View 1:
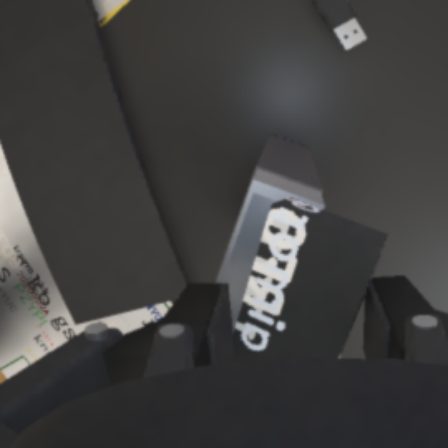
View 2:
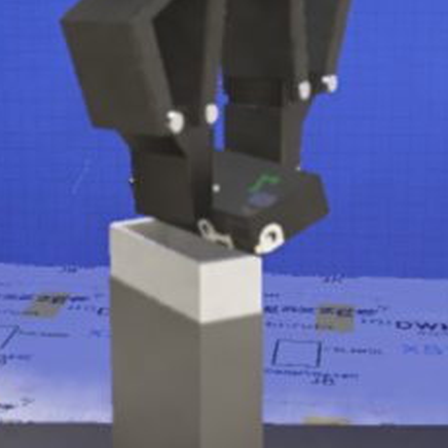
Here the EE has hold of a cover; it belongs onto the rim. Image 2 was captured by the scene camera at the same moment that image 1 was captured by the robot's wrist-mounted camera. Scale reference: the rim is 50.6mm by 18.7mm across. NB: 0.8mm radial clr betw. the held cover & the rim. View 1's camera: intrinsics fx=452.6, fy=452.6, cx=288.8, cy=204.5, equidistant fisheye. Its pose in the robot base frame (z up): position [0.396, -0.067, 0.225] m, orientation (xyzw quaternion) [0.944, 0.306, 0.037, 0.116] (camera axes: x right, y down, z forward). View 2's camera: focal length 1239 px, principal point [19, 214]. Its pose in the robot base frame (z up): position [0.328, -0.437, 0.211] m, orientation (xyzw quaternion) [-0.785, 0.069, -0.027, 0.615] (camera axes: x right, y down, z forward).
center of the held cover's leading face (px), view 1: [302, 319]
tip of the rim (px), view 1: [255, 282]
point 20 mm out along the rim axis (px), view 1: [248, 318]
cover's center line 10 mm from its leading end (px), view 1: [289, 334]
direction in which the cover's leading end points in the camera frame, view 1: [0.32, -0.14, 0.94]
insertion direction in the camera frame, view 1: [0.00, -0.24, 0.97]
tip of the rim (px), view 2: [181, 238]
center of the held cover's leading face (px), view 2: [229, 214]
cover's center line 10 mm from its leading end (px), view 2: [220, 183]
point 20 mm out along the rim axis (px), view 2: [180, 168]
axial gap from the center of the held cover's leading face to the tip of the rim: 5.7 mm
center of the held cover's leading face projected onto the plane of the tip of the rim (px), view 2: [229, 234]
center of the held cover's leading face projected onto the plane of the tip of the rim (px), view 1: [301, 308]
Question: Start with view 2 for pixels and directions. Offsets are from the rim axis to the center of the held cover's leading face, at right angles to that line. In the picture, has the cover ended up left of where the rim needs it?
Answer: No
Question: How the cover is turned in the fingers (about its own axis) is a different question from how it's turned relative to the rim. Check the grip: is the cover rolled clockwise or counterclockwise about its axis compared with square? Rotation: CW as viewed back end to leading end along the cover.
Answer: clockwise
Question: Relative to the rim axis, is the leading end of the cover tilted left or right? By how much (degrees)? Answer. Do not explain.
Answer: 16 deg right
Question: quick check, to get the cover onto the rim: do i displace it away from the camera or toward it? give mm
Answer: toward the camera, 4.8 mm
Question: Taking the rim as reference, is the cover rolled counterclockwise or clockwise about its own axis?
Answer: counterclockwise
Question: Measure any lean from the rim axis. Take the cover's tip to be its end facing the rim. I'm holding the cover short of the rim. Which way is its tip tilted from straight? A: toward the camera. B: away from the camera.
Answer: B
